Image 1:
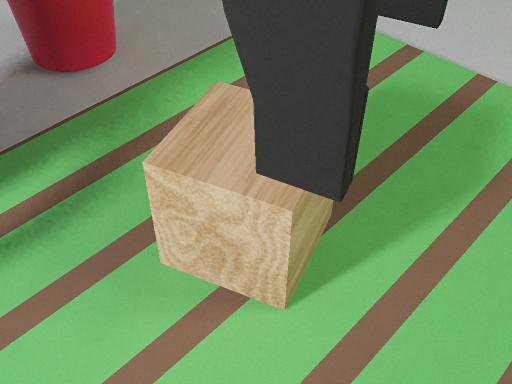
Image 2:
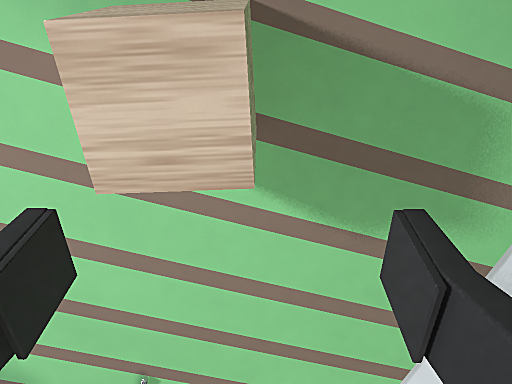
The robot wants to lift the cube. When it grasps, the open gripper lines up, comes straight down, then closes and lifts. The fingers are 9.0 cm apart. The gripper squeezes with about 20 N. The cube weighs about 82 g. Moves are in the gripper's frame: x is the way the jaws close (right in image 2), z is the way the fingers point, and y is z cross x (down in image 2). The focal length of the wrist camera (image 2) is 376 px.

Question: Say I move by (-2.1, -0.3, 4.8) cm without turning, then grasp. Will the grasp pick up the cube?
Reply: Yes

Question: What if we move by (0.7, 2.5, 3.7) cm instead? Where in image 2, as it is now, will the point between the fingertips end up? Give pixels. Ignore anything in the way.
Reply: (254, 236)

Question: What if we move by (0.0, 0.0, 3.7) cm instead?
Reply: (234, 182)

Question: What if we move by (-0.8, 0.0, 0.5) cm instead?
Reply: (201, 233)

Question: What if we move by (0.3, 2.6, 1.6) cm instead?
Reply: (241, 274)

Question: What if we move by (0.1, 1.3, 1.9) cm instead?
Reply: (235, 240)

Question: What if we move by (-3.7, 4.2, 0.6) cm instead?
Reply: (128, 327)

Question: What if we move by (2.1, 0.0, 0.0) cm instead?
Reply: (301, 244)
